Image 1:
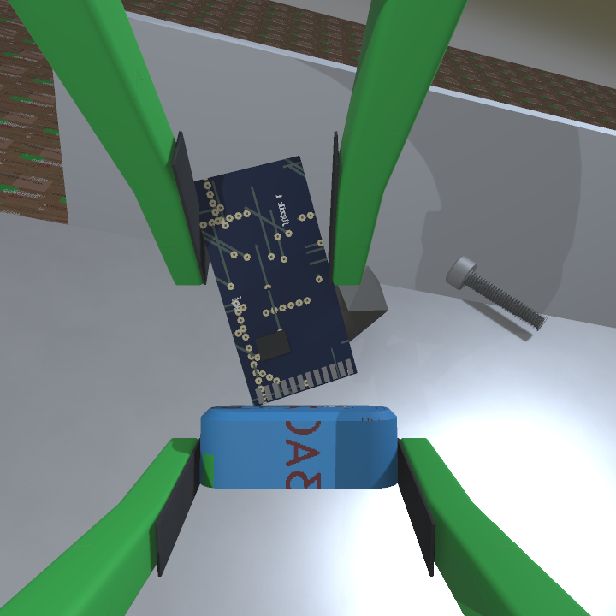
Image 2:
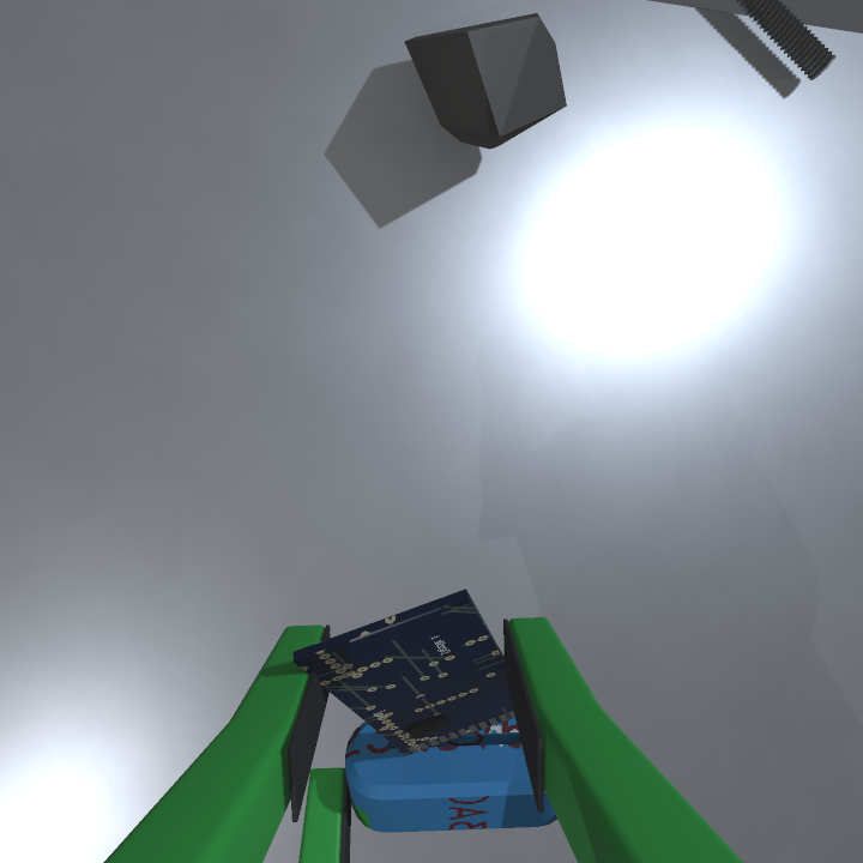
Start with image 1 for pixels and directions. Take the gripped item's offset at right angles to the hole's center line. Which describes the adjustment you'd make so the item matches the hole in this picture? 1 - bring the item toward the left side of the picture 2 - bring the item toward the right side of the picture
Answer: 1
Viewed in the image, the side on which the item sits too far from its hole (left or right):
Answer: Right
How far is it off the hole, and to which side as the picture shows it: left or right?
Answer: 2.2 mm to the right
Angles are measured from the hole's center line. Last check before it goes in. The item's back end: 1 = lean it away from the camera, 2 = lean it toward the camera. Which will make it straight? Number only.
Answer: 1
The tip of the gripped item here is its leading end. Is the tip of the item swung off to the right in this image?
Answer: Yes.
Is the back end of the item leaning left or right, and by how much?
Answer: Left, 15°
